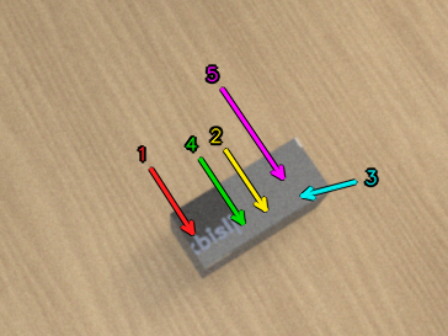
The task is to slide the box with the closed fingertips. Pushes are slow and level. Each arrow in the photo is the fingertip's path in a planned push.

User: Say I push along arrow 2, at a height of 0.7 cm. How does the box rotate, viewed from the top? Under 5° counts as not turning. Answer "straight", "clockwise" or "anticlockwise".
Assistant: clockwise

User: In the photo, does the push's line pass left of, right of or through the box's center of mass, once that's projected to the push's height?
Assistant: Right of it

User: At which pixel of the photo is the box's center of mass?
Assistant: [247, 210]

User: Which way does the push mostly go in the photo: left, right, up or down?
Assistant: down

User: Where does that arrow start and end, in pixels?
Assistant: From [225, 150] to [265, 209]
